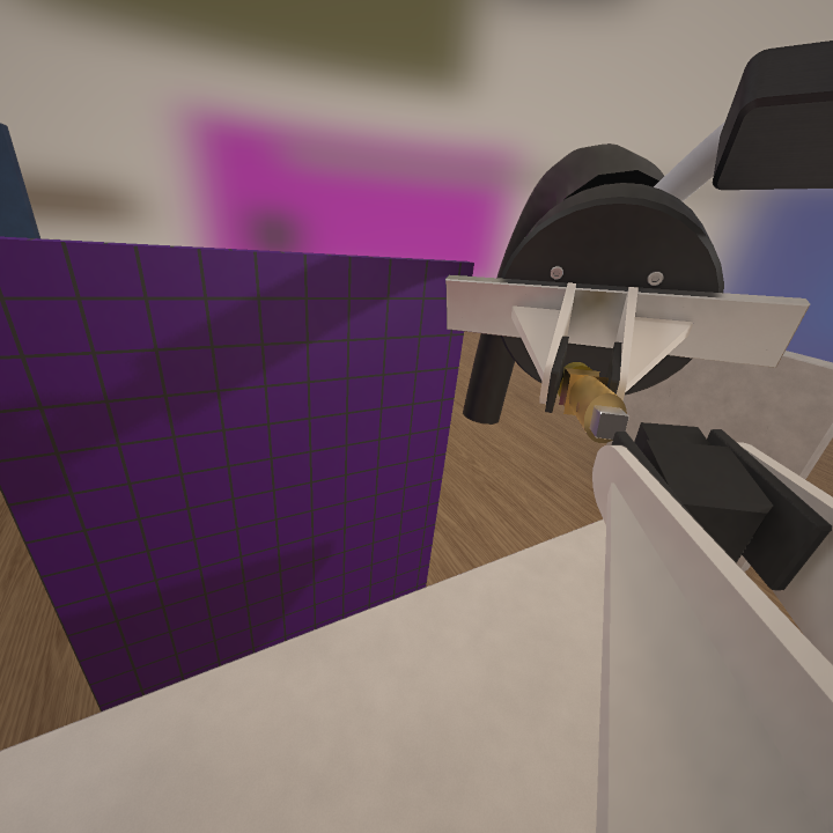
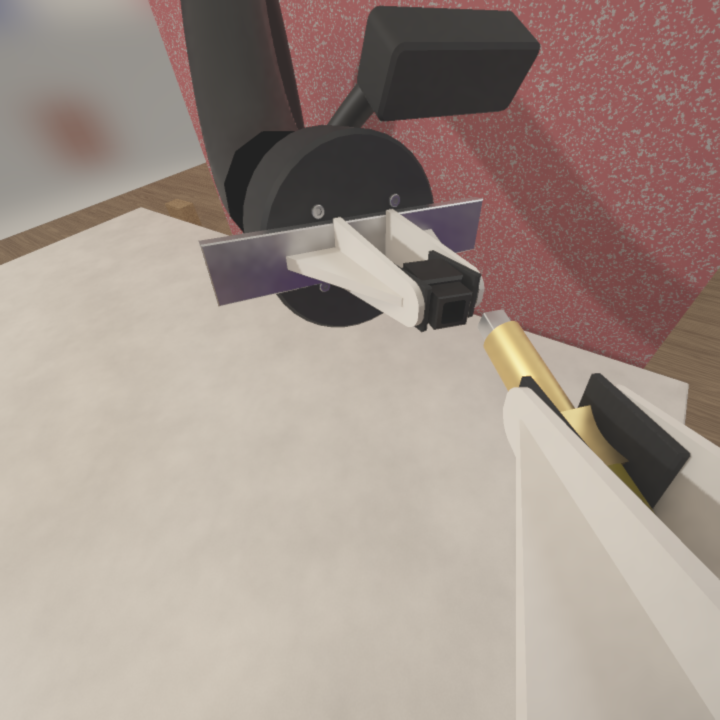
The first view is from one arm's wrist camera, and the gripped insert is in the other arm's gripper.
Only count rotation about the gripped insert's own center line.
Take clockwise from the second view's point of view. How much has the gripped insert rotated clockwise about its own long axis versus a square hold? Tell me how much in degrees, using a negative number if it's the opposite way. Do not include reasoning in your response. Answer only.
1
